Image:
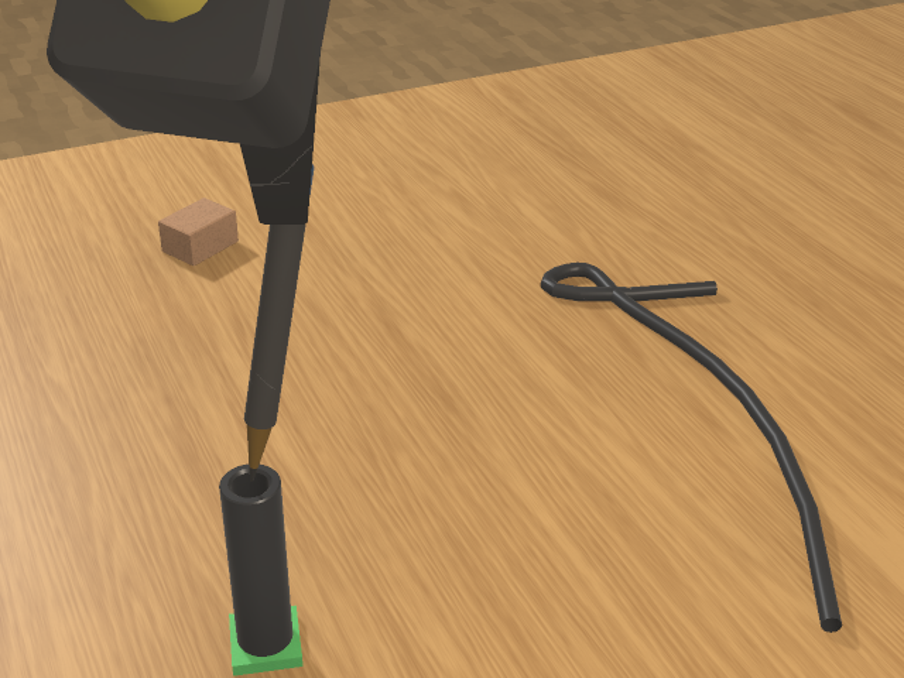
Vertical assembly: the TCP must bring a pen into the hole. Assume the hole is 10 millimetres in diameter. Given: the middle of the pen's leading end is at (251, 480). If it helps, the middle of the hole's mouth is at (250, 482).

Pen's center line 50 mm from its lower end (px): (274, 315)
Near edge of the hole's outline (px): (251, 495)
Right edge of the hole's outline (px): (269, 480)
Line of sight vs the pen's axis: 52°
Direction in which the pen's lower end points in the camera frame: [-0.19, 0.84, 0.50]
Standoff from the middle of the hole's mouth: 3 mm
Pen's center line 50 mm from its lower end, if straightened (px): (236, 320)
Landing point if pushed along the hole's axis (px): (252, 488)

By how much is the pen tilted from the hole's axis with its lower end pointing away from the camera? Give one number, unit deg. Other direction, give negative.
-2

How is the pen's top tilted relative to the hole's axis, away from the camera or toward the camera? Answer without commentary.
Away

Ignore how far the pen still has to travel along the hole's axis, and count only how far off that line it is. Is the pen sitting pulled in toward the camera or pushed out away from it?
Pulled in toward the camera, 2 mm.

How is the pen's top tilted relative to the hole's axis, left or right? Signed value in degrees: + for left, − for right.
-11

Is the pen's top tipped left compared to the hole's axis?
No
